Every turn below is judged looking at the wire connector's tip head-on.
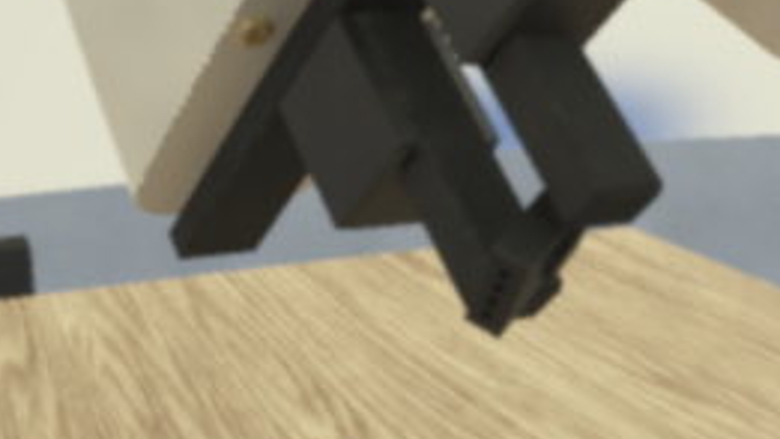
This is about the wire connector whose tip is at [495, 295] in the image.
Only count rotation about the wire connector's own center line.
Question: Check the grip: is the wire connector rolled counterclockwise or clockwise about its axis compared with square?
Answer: counterclockwise

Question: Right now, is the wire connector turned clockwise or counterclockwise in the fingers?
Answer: counterclockwise
